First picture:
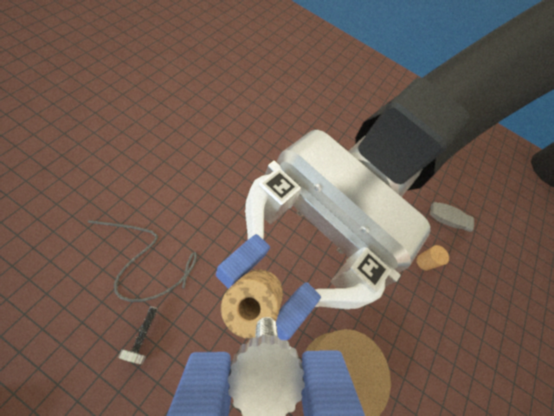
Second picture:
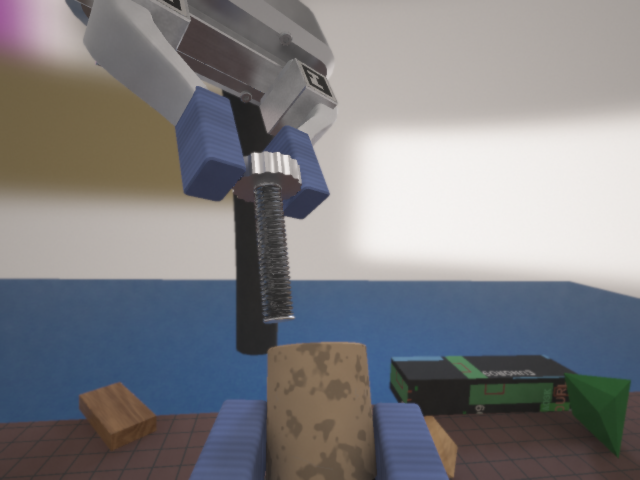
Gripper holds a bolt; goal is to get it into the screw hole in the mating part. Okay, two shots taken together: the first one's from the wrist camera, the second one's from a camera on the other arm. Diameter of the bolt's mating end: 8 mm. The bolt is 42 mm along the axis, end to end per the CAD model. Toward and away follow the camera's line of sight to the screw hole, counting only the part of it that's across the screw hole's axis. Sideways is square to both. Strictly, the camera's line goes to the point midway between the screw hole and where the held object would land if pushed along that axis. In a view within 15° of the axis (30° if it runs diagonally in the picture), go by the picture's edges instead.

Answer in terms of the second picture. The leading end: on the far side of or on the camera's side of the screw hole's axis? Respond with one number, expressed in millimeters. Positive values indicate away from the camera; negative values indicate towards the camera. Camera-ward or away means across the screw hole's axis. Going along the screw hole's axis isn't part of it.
-1
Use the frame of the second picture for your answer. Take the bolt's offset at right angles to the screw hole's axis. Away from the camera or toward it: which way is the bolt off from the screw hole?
toward
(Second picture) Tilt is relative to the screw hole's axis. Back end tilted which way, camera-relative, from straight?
Toward the camera.
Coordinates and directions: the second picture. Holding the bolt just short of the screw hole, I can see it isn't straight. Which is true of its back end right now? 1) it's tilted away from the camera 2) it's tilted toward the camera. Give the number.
2
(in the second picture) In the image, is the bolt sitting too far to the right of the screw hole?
No
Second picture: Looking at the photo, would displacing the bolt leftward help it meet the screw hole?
No
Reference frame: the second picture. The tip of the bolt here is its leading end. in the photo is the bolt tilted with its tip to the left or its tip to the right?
right
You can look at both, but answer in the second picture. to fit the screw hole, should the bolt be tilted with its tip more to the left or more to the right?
left
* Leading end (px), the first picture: (266, 326)
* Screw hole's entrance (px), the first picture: (249, 309)
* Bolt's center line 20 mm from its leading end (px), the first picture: (266, 347)
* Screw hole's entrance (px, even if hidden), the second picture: (317, 347)
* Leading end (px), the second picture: (279, 321)
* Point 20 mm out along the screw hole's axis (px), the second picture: (314, 269)
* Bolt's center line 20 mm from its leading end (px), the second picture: (272, 243)
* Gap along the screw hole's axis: 6 mm
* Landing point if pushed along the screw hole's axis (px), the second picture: (279, 348)
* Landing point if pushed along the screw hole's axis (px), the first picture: (268, 321)
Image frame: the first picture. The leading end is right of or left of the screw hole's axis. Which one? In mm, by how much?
9 mm right
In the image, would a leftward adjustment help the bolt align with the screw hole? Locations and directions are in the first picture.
Yes
